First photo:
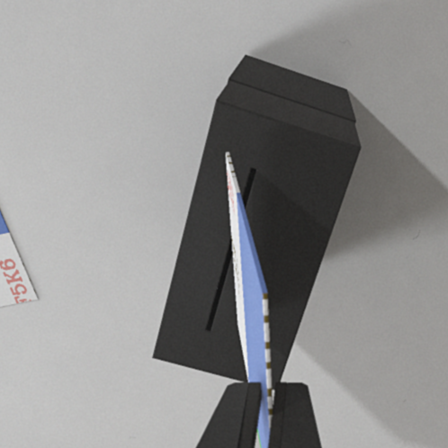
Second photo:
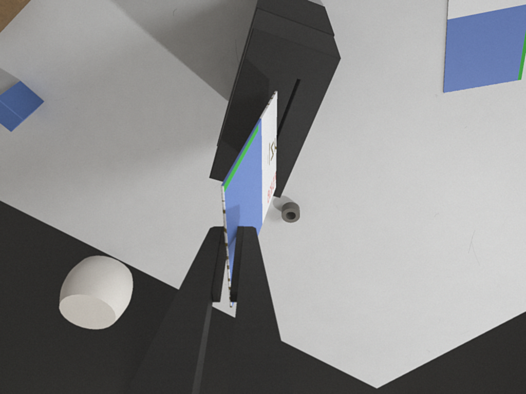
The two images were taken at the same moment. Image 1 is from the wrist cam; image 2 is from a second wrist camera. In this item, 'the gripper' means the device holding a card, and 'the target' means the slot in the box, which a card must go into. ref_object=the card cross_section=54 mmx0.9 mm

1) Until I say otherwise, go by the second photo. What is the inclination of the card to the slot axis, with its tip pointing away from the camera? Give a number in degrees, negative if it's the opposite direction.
+2.9
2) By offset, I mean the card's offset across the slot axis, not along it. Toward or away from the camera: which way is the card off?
Away from the camera
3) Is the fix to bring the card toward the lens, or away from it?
Toward the lens, 5.4 mm.
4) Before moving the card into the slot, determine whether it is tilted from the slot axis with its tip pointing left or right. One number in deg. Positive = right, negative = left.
+10.0
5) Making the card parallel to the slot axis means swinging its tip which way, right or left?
left
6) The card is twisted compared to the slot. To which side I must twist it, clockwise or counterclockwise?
Clockwise
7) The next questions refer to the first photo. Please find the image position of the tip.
(233, 243)
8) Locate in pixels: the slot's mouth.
(229, 254)
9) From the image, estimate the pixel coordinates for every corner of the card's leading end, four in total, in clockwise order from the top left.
(226, 157), (229, 156), (240, 319), (237, 319)
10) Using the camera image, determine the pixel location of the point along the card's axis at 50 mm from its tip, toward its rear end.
(251, 327)
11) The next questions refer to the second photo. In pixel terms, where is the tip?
(275, 142)
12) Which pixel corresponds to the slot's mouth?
(279, 128)
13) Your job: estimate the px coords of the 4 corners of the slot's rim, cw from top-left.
(296, 80), (299, 81), (265, 170), (262, 169)
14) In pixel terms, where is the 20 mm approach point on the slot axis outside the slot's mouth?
(279, 148)
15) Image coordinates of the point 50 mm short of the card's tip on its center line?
(252, 195)
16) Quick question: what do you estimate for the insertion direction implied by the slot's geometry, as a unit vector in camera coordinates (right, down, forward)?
[0.03, -0.60, 0.80]
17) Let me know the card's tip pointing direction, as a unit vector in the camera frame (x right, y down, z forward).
[0.20, -0.54, 0.81]
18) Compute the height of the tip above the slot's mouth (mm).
5.1 mm
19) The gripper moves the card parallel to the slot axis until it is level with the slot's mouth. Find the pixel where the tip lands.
(275, 137)
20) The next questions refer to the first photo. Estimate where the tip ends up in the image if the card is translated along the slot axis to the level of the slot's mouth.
(235, 237)
